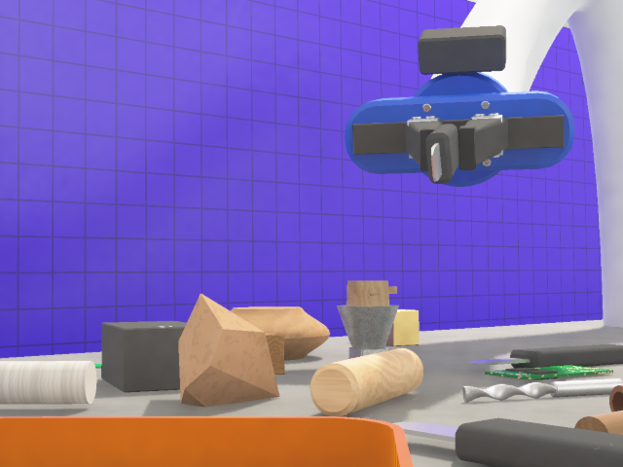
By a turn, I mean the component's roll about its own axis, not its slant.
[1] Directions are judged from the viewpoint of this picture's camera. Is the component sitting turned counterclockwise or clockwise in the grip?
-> counterclockwise
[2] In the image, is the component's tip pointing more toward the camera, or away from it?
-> toward
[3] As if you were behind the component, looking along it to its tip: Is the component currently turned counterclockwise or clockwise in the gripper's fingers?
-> clockwise
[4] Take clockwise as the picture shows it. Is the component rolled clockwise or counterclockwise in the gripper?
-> counterclockwise
